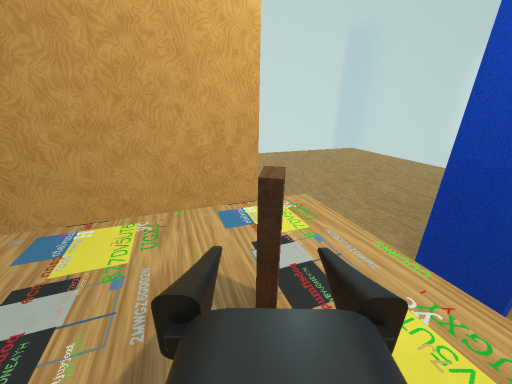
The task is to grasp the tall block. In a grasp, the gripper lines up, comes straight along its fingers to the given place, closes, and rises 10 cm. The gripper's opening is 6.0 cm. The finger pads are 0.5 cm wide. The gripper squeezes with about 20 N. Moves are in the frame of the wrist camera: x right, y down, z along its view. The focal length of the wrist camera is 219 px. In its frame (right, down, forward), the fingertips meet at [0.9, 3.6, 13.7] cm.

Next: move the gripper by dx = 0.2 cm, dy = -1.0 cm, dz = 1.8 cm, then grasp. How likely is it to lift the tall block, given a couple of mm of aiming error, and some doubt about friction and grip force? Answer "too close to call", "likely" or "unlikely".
likely

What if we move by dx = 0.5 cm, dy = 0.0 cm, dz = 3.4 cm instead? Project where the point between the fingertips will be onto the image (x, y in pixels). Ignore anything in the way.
[273, 237]

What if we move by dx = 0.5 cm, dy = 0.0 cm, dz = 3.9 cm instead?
[273, 236]
